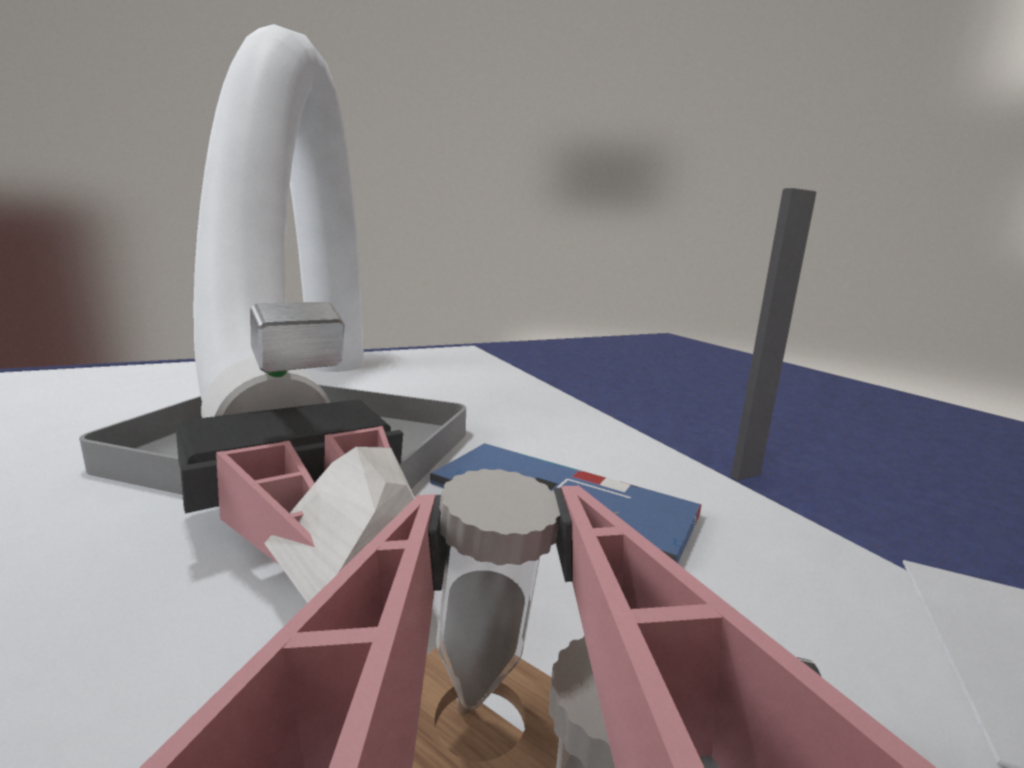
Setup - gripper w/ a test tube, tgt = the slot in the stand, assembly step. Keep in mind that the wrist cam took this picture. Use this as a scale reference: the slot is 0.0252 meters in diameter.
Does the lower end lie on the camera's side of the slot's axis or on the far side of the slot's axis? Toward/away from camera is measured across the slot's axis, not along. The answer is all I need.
far side
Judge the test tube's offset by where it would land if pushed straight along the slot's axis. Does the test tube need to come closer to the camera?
Yes.
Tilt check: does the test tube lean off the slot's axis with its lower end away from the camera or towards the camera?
away
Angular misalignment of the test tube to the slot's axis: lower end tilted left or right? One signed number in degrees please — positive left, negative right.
5
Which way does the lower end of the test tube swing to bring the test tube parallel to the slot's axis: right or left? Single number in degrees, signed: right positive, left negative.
5
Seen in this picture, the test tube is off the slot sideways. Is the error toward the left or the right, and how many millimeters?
Toward the left, 3 mm
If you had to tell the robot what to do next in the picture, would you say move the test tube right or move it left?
I'd say move it right.
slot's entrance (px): [480, 716]
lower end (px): [471, 700]
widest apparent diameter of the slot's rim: 91 px
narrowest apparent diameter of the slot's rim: 83 px
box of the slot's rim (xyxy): [434, 678, 525, 761]
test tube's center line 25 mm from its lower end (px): [481, 630]
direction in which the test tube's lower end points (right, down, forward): [-0.14, 0.94, 0.30]
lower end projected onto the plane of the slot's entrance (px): [471, 704]
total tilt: 6°
